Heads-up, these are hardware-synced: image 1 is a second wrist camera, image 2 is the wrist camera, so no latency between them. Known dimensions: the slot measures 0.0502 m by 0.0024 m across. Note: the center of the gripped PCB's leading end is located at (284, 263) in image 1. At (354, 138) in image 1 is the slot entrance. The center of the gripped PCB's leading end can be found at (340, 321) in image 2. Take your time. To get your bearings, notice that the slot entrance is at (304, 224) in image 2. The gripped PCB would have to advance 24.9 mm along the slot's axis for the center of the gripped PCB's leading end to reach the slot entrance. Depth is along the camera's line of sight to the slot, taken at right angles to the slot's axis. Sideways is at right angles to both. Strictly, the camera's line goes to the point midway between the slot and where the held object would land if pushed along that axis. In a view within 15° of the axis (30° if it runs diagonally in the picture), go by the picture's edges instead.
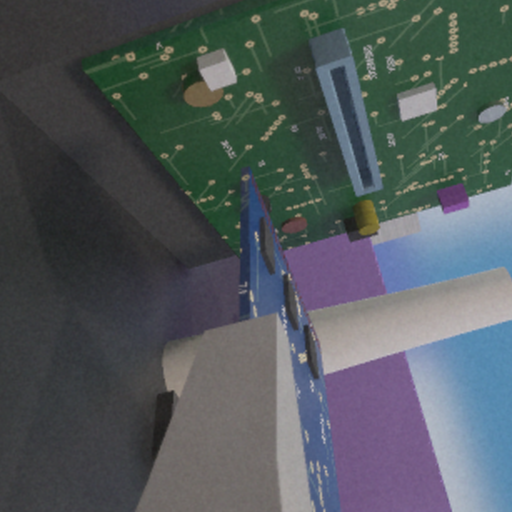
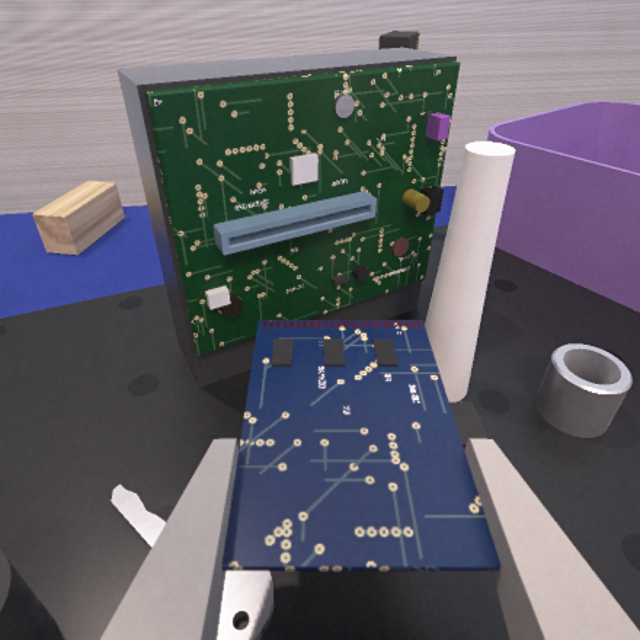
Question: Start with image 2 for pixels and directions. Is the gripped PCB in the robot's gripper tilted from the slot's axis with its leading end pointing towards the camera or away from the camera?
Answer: Away
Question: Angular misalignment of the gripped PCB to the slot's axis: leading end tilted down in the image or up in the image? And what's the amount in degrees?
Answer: Up, 23°
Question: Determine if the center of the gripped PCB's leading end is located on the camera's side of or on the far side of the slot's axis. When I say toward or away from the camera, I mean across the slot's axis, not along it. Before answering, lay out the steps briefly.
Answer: Image 2: leading end at (340, 321), slot at (304, 224)
Image 1: leading end at (284, 263), slot at (354, 138)
Let g be the gap along the axis, d the offset away from image 2's camera, and s the offset downward in image 2
s ≈ 14.4 mm
In image 2 it looks 26.6 mm out along the axis: 0.6 g + 0.8 d - 0.07 s = 26.6
In image 1 it looks 20.2 mm out along the axis: 0.85 g + 0.33 d - 0.42 s = 20.2
Solving: g = 24.7 mm, d = 16.0 mm
=> Far side
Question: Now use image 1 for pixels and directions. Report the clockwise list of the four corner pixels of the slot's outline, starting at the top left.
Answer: (329, 71), (342, 67), (373, 187), (364, 190)
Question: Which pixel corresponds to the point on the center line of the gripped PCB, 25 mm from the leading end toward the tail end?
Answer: (291, 352)
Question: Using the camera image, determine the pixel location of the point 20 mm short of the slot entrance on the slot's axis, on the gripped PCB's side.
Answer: (379, 216)
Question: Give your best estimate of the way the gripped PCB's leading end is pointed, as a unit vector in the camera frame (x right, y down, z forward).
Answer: [0.00, -0.58, 0.82]
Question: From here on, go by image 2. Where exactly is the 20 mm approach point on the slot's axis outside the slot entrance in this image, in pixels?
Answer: (337, 251)
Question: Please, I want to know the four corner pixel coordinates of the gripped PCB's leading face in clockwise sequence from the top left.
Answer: (260, 319), (420, 319), (420, 323), (260, 323)
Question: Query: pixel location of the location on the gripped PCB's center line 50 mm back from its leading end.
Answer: (353, 471)
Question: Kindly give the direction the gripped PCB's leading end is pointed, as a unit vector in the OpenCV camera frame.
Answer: [0.00, -0.58, 0.82]
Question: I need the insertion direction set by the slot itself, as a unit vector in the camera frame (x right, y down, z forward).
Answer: [-0.48, -0.49, 0.73]
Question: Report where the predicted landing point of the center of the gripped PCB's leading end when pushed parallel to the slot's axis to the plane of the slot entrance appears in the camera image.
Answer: (302, 282)
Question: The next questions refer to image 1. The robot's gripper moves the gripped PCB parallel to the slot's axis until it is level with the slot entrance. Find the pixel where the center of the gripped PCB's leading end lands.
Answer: (262, 163)
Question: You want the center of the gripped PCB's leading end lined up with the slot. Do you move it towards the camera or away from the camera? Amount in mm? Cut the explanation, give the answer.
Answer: Towards, 0.1 mm
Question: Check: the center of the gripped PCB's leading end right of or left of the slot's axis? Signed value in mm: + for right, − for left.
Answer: -21.4
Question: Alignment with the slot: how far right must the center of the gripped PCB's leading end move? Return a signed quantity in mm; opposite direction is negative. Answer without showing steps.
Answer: 21.4
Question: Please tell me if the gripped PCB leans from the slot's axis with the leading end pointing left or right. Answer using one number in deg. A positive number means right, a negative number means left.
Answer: 3
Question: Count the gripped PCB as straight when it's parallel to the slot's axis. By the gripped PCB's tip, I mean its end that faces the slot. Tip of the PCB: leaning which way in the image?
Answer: Right
